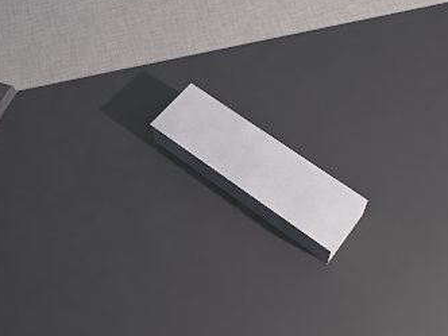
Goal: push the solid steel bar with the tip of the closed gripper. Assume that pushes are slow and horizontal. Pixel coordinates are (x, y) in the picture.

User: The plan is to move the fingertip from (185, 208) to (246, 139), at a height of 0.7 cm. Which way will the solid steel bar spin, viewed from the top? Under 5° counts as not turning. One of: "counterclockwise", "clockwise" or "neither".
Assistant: clockwise
